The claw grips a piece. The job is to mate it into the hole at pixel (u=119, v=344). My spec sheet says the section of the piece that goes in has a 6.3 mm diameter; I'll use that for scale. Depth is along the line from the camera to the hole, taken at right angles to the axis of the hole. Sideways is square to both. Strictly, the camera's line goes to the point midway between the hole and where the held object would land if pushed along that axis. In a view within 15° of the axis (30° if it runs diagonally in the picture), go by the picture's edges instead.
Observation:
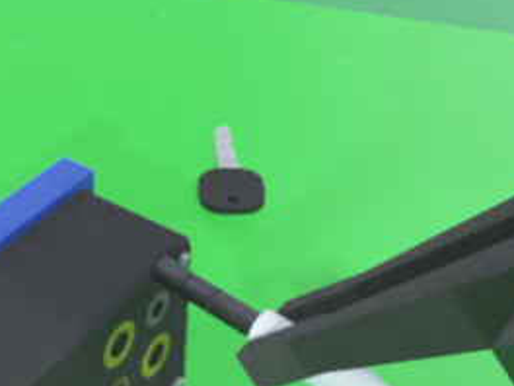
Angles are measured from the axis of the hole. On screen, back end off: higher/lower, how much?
Lower, 5°
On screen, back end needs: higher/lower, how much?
Higher, 5°
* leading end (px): [158, 266]
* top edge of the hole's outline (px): [126, 331]
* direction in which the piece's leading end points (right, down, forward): [-0.79, -0.39, 0.48]
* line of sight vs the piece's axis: 63°
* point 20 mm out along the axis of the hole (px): [189, 380]
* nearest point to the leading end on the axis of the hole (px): [128, 349]
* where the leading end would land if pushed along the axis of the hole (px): [149, 262]
